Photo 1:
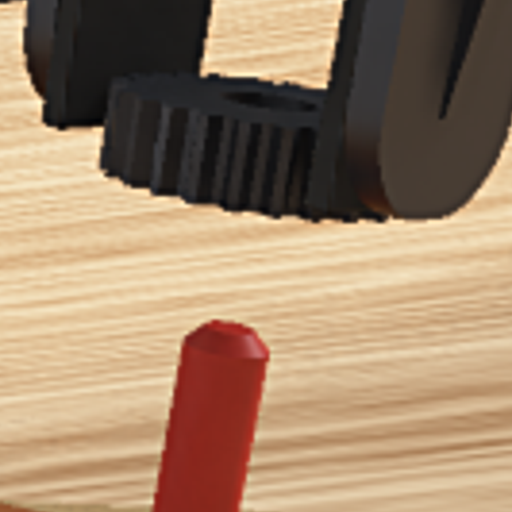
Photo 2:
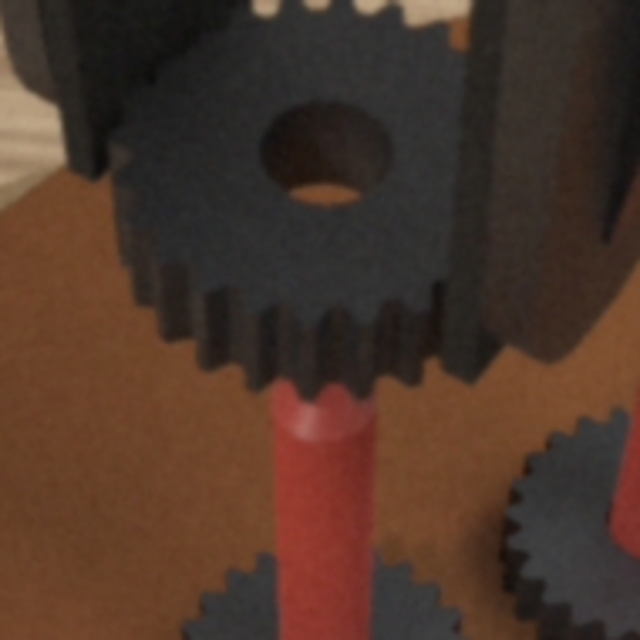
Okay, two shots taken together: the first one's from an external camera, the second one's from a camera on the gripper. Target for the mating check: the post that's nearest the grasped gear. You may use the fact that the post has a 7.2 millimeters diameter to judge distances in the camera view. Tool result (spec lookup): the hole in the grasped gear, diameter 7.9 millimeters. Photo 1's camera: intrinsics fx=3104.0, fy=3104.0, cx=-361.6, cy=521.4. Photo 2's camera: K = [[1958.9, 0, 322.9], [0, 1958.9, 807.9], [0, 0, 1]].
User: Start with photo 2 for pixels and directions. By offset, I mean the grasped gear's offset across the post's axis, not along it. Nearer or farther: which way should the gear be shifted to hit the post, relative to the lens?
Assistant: Nearer

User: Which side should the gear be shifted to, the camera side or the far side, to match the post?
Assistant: The camera side, 1.7 mm.

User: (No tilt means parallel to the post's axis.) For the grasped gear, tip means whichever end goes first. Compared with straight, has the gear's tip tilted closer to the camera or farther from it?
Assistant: Farther from the camera.

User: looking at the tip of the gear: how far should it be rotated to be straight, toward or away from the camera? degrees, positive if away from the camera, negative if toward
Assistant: -1.6°
